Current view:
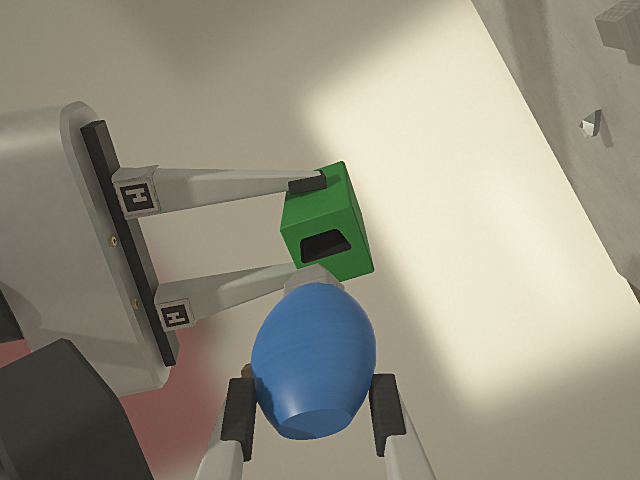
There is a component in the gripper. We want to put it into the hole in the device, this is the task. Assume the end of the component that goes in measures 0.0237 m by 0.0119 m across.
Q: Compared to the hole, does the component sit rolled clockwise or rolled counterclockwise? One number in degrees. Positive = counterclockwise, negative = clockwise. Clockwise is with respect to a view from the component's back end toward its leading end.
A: 1
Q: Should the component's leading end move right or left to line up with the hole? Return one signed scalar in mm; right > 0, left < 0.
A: 5
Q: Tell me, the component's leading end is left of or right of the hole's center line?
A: left
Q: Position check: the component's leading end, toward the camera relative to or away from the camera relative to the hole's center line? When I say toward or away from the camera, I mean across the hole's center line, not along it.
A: toward
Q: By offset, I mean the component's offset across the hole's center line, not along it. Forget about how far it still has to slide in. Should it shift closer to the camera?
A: No
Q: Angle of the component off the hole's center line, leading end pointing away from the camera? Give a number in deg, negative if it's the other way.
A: -7
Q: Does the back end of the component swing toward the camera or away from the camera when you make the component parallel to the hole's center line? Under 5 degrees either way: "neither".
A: toward
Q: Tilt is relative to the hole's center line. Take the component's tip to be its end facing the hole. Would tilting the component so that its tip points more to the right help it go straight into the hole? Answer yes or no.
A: yes
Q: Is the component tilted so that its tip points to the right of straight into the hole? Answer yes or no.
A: no
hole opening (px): (322, 245)
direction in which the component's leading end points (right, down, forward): [-0.04, -0.58, 0.81]
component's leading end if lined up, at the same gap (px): (323, 279)
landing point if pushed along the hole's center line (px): (311, 238)
